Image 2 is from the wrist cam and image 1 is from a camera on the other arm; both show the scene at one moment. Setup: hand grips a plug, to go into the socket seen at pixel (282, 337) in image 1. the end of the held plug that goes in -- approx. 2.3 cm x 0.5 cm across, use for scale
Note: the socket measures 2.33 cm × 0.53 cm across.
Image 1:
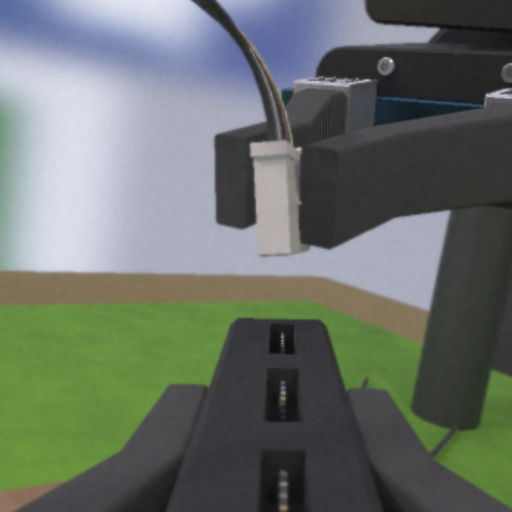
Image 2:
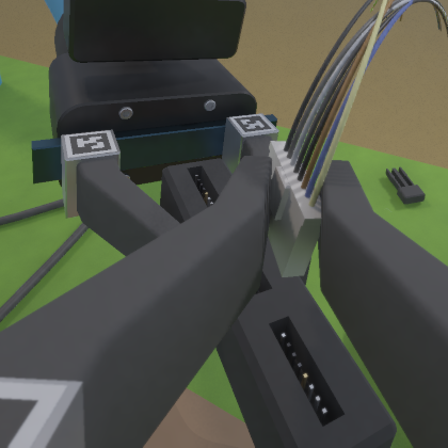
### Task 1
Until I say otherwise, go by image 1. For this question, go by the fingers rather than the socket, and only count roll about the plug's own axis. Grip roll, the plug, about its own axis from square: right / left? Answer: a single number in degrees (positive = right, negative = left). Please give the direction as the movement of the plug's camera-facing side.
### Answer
21
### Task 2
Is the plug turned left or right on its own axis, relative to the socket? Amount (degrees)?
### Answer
Left, 10°
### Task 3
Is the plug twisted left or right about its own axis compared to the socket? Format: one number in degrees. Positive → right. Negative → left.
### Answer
-10
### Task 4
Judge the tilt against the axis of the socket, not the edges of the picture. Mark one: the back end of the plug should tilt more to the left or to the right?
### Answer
right
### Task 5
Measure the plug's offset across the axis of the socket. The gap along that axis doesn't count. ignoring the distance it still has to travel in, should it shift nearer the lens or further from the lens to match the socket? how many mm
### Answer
further from the lens, 18.2 mm
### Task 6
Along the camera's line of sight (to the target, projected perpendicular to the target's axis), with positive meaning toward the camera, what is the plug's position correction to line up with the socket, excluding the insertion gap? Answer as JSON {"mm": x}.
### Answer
{"mm": -18.2}
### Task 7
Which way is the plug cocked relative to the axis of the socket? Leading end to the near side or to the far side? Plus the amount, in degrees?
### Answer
Near side, 5°
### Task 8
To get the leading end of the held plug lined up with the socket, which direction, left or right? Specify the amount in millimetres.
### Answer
Left, 0.5 mm
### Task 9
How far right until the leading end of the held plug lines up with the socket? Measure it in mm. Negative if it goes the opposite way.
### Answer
-0.5
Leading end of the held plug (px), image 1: x=287, y=253
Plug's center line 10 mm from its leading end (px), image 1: x=284, y=194
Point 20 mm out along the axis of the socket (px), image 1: x=284, y=240
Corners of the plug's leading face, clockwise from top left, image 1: x=258, y=256, x=284, y=251, x=310, y=250, x=290, y=255
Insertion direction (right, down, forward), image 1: [-0.02, 0.99, 0.12]
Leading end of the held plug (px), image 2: x=277, y=234
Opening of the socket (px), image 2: x=303, y=365
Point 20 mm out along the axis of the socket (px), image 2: x=321, y=295
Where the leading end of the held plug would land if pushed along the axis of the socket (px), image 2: x=265, y=297
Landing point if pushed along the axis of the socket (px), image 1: x=284, y=365
